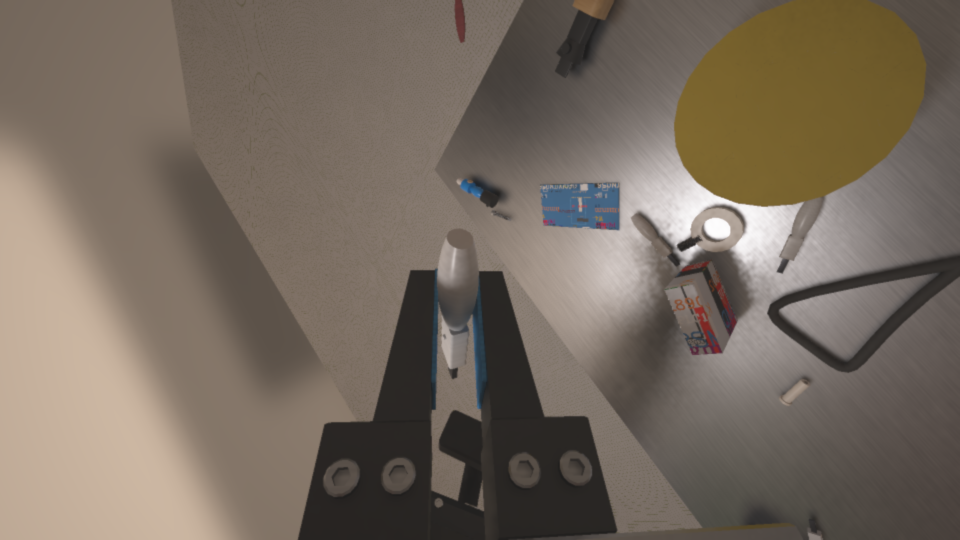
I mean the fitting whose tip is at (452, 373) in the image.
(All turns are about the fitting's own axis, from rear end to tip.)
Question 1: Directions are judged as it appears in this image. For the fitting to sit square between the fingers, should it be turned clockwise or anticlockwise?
clockwise
